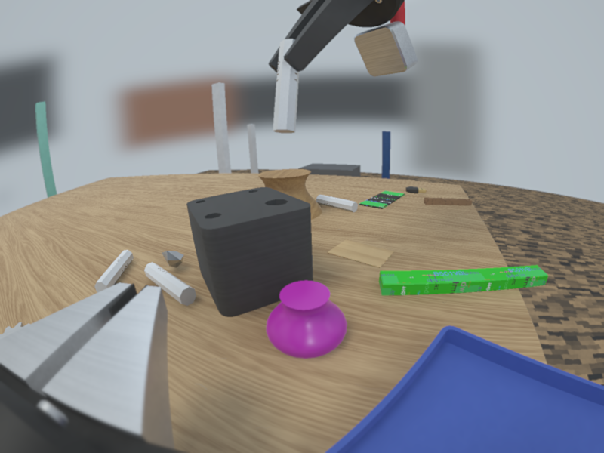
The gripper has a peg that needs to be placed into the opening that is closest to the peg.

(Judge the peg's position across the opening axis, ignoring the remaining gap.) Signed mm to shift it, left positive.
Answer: 7 mm

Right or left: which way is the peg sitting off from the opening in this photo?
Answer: right

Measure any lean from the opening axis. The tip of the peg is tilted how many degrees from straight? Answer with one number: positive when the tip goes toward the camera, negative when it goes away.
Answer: +10.7°

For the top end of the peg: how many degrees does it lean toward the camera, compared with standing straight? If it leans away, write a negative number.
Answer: -10.7°

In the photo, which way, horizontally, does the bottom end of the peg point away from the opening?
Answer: Left

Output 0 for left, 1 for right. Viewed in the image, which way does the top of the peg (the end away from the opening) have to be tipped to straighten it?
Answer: 0

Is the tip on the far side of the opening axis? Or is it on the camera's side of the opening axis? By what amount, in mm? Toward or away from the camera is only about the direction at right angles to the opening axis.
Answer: Unclear from this view: probably between 13 mm to the camera's side and 3 mm to the camera's side. I'd look again from closer, or from another side.
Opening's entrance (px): (276, 202)
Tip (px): (284, 131)
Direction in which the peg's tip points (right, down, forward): [-0.06, 0.98, 0.17]
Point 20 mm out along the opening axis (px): (274, 168)
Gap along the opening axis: 41 mm
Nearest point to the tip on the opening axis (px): (271, 132)
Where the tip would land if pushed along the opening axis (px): (288, 203)
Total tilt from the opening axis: 12.7 degrees
